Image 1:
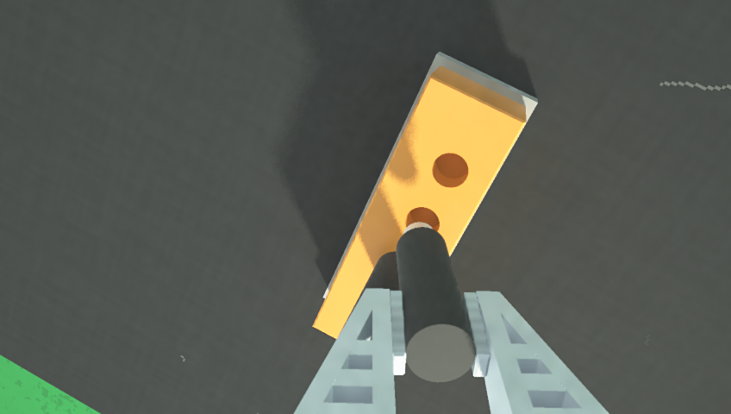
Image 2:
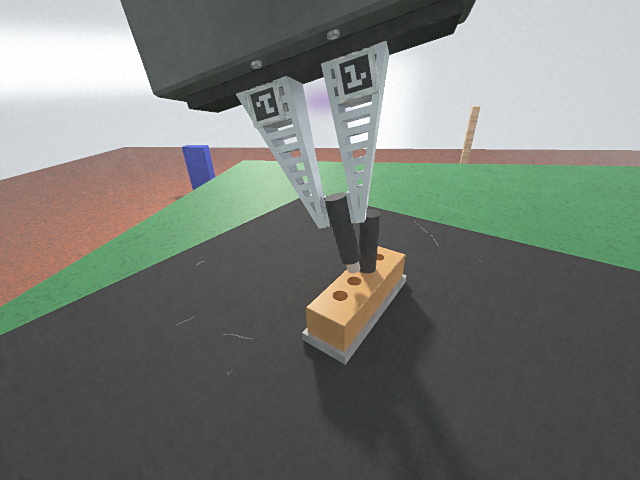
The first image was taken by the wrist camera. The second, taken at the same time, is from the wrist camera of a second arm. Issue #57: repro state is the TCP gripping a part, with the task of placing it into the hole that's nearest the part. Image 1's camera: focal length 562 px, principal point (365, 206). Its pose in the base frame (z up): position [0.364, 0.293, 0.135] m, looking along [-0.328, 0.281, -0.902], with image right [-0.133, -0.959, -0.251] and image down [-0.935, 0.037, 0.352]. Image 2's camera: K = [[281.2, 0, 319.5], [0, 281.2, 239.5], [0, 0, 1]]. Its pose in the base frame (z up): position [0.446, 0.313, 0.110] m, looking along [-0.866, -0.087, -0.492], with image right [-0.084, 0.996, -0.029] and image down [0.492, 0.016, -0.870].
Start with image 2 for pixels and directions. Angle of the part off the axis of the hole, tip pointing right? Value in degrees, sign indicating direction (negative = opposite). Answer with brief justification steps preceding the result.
Tip at (353, 269)
30 mm back along its center line: (342, 223)
If it were straight, that would be at (355, 223)
The difference has a component of 13.5 px left
At about 1.88 px/mm, that's 13.5 / 1.88 = 7.2 mm
Its back end leans asin(7.2 / 30) = 14° that way, so its tip points right
=> 14
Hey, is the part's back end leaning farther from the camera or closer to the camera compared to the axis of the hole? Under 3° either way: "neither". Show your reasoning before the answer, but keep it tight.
Tip at (353, 269)
30 mm back along its center line: (342, 223)
If it were straight, that would be at (355, 223)
The difference has a component of 0.9 px farther from the camera
At about 0.83 px/mm, that's 0.9 / 0.83 = 1.1 mm
Its back end leans asin(1.1 / 30) = 2° that way, so its tip points closer to the camera
=> neither
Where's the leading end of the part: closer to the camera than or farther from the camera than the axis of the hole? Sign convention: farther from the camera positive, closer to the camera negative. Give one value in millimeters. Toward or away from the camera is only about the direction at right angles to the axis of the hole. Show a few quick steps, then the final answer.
Image 2: tip at (353, 269), hole at (354, 281)
Image 1: tip at (418, 236), hole at (422, 223)
Let g be the gap along the axis, d the offset away from image 2's camera, and s the offset to the right in image 2
s ≈ -0.5 mm
In image 2 it looks 6.5 mm out along the axis: 0.79 g + 0.61 d = 6.5
In image 1 it looks 3.2 mm out along the axis: 0.41 g + 0.83 d + 0.37 s = 3.2
Solving: g = 8.2 mm, d = 0.0 mm
=> 0.0
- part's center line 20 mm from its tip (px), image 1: (426, 277)
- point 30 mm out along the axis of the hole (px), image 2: (356, 237)
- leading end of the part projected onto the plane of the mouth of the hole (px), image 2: (353, 280)
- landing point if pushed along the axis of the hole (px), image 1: (424, 223)
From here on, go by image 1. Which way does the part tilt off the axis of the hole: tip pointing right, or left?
left
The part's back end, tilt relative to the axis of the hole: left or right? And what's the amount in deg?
14° right
